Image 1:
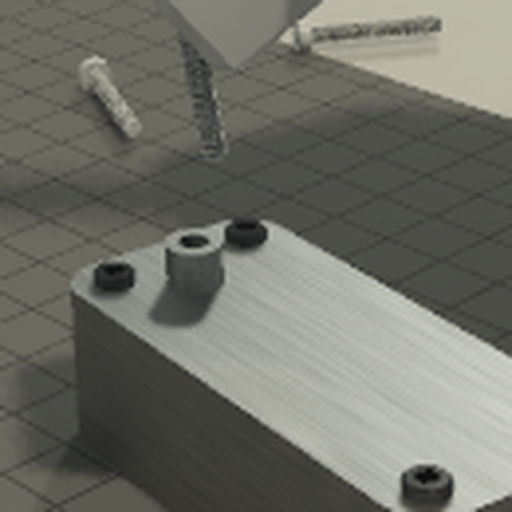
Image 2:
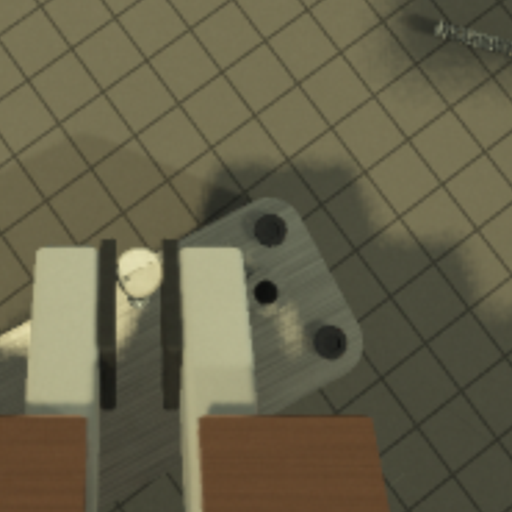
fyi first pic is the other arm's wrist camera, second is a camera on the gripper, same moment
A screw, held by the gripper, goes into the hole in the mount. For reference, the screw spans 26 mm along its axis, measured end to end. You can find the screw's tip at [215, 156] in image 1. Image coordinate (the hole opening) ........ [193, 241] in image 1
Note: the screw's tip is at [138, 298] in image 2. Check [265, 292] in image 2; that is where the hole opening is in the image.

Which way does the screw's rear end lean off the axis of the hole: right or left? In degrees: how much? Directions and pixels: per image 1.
left, 9°
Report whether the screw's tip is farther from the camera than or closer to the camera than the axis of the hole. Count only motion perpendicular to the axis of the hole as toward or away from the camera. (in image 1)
closer
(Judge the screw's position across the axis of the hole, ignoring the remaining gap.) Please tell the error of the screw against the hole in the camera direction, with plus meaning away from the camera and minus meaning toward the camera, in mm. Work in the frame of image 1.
-20.5 mm
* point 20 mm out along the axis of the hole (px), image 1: [189, 91]
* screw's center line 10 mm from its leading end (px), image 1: [199, 76]
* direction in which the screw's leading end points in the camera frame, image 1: [0.23, 0.90, 0.36]
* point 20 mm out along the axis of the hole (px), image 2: [283, 297]
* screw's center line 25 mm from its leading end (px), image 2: [139, 272]
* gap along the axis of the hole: 20.5 mm
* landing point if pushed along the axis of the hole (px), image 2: [136, 293]
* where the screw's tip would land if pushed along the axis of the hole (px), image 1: [220, 320]
